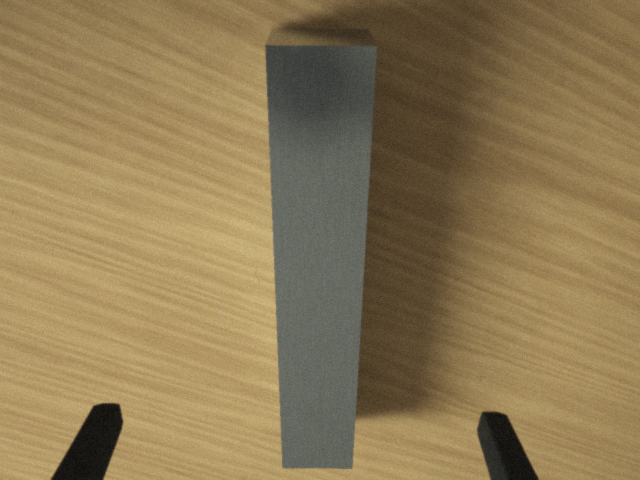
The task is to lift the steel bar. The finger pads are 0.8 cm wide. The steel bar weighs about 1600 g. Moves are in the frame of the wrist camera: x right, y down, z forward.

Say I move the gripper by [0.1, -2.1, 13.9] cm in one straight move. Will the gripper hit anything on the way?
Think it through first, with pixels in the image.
Path of the gripper's tip: [301, 417] to [312, 279]
Height above the table: 11.8 cm to -1.3 cm
After 12.7 cm, a finger hits the table at [400, 284].
Answer: Yes.

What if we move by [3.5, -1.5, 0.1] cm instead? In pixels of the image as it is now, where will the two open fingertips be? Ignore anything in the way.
[278, 345] and [631, 354]
